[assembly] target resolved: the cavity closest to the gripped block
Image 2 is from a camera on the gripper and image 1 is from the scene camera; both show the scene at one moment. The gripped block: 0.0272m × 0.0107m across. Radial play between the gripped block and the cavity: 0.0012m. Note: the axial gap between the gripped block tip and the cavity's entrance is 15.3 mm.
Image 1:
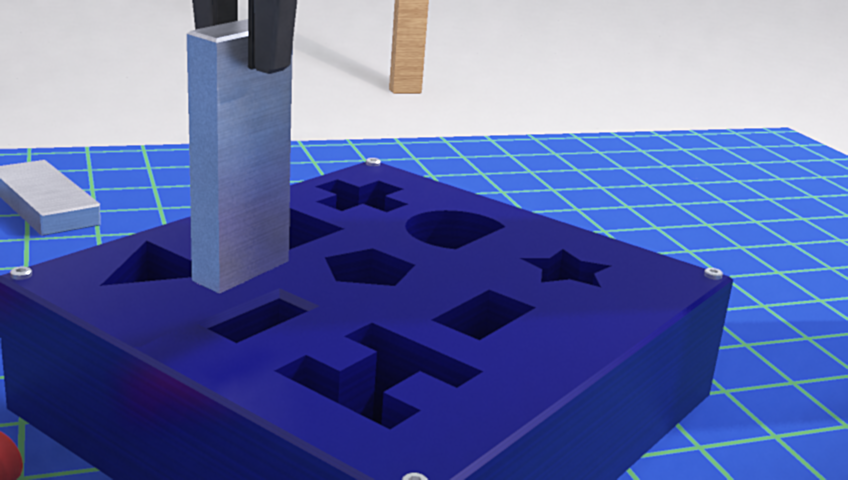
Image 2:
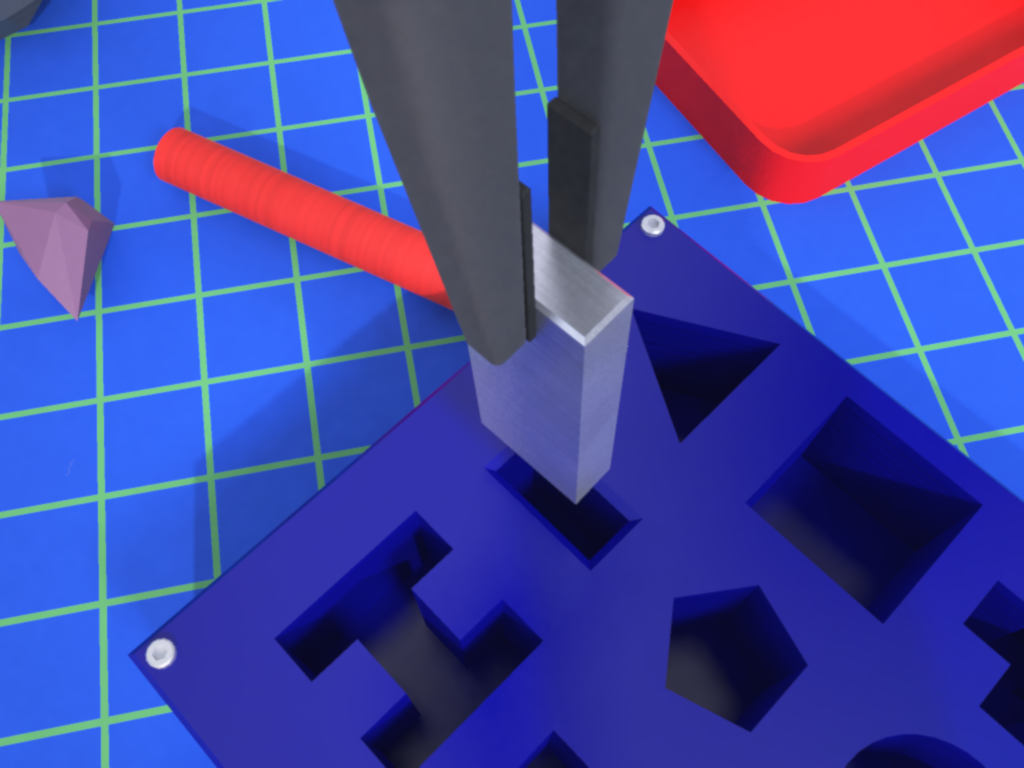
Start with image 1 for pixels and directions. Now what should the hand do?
Swing the gripped block's rear end 2.7 deg farther from the camera, pivoting on its bottom. Shift the gripped block 5 mm right and 4 mm farther from the camera. Then slide it straight in.
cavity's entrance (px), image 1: x=259, y=314
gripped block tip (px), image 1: x=241, y=272
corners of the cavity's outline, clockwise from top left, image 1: x=205, y=322, x=279, y=292, x=310, y=305, x=236, y=338
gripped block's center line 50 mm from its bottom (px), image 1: x=241, y=103
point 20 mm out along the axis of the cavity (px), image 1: x=260, y=251
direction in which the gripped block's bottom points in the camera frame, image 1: [-0.07, 0.90, 0.43]
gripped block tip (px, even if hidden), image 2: x=544, y=446
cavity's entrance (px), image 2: x=562, y=492
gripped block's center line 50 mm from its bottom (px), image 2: x=541, y=333
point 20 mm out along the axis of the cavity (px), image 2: x=567, y=461
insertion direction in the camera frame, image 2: [-0.01, 0.43, 0.90]
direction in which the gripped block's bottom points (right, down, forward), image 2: [0.04, 0.43, 0.90]
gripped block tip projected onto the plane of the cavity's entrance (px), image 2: x=542, y=471
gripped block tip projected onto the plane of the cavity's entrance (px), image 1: x=241, y=321
